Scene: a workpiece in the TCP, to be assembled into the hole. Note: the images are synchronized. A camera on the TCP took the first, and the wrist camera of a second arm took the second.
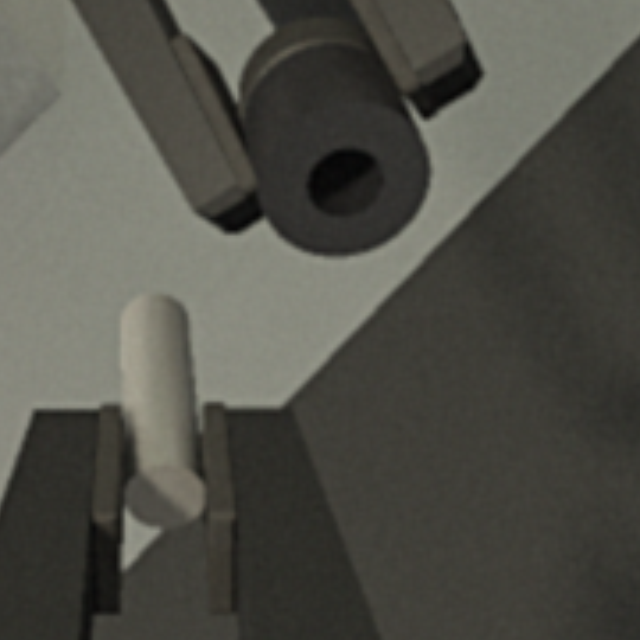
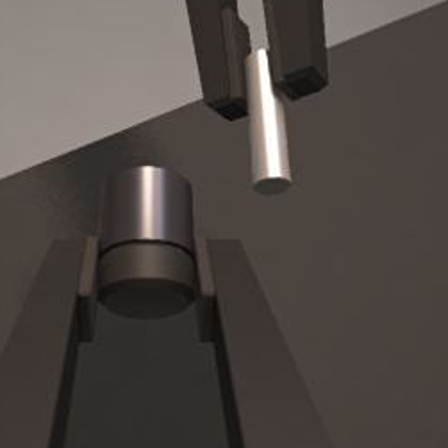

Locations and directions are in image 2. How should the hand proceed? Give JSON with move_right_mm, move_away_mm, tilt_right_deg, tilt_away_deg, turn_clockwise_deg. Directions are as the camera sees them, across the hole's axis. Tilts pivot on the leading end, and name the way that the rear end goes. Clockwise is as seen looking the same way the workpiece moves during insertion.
{"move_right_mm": -25.2, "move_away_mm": -4.0, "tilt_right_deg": 0, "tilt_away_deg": 3, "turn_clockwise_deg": 0}
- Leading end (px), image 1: (155, 323)
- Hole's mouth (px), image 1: (345, 182)
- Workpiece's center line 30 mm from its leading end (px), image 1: (164, 490)
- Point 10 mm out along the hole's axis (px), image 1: (361, 230)
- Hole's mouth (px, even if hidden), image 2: (146, 192)
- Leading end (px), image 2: (272, 186)
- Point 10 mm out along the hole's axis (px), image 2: (146, 150)
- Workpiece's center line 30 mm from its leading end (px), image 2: (261, 65)
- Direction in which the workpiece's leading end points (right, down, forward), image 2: [0.01, 0.92, -0.38]
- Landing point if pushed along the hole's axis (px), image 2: (273, 195)
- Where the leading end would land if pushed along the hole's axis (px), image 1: (154, 311)
